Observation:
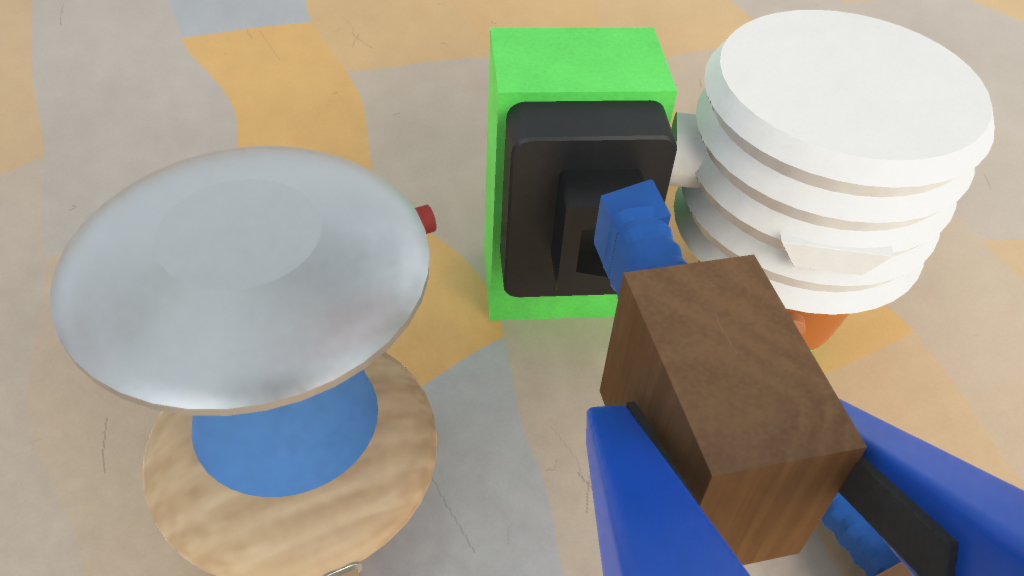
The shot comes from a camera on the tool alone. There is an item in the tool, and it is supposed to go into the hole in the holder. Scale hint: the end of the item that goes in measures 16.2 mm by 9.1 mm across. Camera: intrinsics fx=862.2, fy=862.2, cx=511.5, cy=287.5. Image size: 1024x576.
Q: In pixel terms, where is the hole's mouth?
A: (602, 251)
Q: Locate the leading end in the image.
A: (620, 215)
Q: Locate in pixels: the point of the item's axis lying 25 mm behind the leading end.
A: (667, 318)
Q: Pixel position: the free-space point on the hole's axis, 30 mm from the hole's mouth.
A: (628, 371)
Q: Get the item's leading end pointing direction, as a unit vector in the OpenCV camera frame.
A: [-0.22, -0.72, 0.65]
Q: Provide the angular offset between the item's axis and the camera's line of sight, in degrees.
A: 47.2
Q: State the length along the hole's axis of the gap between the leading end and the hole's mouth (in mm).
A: 6.3
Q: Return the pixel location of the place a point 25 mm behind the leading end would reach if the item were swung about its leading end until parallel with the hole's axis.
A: (646, 319)
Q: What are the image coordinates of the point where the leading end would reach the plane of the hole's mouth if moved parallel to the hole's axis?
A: (614, 192)
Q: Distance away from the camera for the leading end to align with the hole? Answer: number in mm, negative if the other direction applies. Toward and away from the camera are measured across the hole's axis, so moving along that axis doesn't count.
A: 14.5
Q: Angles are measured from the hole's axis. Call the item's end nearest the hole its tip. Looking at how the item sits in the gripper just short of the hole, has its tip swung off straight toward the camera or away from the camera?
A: Its tip has swung 2.8° toward the camera.
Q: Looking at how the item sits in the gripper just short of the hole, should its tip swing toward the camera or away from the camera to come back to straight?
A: Its tip should swing 2.8° away from the camera.
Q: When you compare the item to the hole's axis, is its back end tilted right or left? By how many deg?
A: 7.8 deg right
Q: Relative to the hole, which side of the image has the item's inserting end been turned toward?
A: Left
